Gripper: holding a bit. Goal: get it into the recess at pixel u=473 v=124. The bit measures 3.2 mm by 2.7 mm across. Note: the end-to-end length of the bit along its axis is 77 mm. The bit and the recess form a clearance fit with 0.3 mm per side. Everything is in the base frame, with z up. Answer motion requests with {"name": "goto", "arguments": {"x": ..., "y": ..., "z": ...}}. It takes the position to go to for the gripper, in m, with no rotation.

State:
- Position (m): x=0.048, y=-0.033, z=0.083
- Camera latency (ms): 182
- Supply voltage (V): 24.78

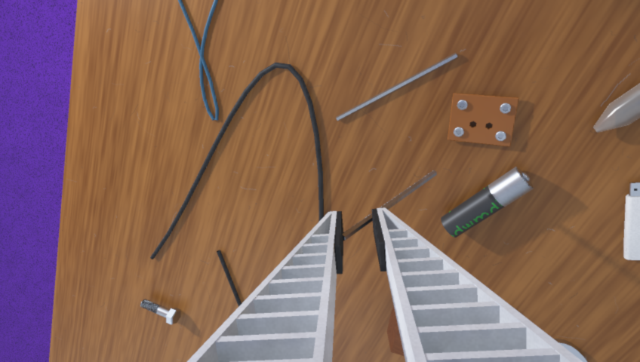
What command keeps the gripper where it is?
{"name": "goto", "arguments": {"x": 0.048, "y": -0.033, "z": 0.083}}
